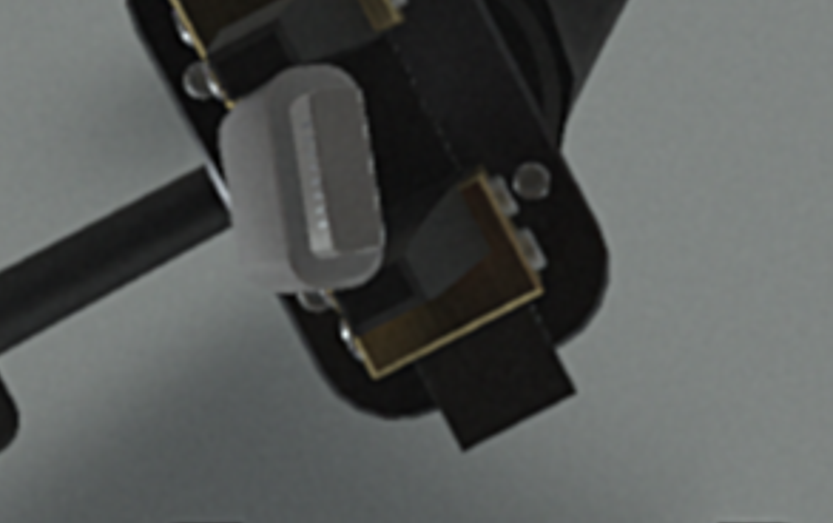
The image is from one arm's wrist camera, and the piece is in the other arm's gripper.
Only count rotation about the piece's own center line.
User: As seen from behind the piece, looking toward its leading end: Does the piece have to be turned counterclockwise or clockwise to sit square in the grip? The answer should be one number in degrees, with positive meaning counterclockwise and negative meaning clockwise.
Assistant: -19.5

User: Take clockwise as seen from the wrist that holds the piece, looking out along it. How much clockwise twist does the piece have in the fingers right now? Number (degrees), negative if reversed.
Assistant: -19.5

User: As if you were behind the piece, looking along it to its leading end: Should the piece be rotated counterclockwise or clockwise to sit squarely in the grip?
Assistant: Clockwise

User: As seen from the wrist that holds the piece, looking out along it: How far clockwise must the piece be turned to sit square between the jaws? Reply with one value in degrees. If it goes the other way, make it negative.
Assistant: 19.5
